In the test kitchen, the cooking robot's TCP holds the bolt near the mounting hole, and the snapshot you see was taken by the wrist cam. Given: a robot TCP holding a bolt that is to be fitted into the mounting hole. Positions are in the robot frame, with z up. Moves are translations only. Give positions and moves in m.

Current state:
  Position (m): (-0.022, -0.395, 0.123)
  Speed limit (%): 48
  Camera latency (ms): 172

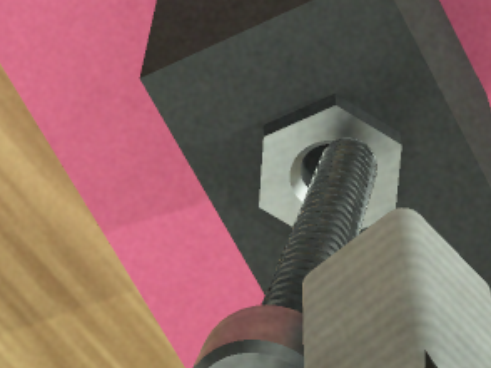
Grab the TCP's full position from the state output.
(-0.022, -0.395, 0.123)

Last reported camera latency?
172 ms

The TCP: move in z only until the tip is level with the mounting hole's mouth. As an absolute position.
(-0.022, -0.395, 0.120)
